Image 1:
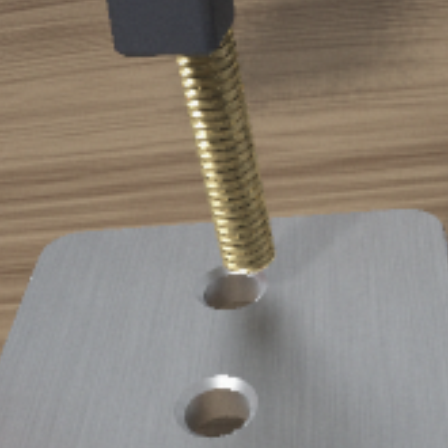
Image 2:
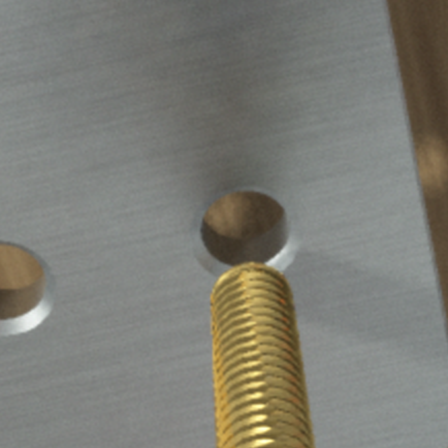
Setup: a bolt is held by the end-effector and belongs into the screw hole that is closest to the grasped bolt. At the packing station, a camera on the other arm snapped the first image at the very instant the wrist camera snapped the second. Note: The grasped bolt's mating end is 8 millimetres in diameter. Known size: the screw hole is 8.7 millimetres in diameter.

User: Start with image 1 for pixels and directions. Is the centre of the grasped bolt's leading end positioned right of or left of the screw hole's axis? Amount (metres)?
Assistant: right, 0.0034 m

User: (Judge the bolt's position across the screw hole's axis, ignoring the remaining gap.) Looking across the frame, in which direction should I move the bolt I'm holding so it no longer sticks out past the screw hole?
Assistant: To the left.

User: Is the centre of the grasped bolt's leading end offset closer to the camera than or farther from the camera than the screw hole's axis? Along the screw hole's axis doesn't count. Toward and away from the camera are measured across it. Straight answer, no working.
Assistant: closer

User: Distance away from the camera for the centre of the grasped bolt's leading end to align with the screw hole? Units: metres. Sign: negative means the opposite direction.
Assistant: 0.0011

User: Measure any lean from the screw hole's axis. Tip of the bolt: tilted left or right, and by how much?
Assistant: Right by 2.2°

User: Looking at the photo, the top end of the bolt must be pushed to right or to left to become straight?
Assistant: right
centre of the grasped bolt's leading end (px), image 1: (249, 258)
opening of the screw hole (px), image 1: (231, 286)
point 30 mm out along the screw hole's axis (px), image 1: (198, 106)
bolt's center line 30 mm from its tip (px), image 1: (209, 70)
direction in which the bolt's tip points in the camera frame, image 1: [0.11, 0.81, 0.58]
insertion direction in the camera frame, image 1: [0.07, 0.81, 0.58]
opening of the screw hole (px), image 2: (245, 235)
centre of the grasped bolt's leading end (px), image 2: (251, 296)
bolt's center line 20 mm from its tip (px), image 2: (263, 425)
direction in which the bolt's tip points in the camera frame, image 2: [-0.06, -0.41, 0.91]
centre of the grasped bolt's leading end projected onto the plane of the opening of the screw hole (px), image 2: (248, 266)
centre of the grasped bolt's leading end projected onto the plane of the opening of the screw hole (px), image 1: (254, 286)
